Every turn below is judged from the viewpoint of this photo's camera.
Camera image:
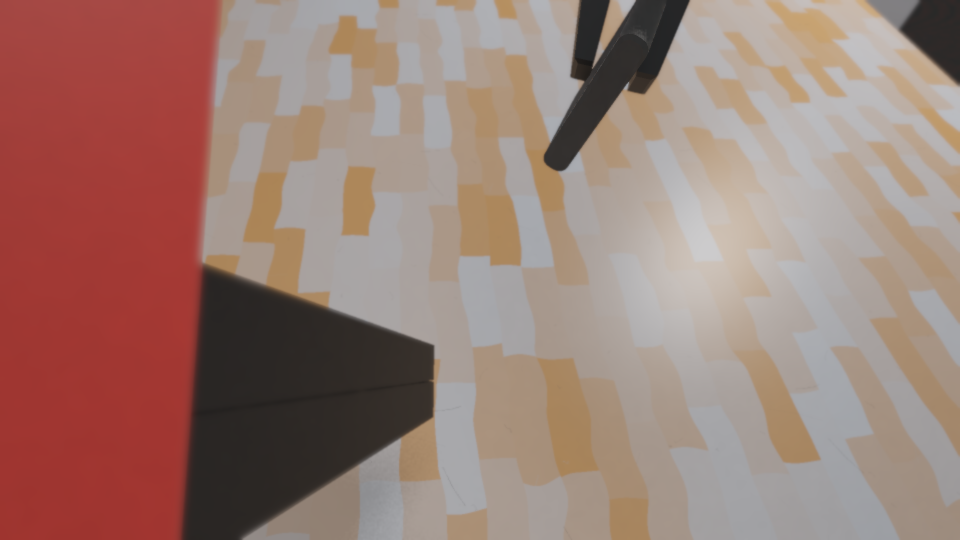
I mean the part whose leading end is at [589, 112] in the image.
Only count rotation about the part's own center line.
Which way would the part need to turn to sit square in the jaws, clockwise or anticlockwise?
anticlockwise
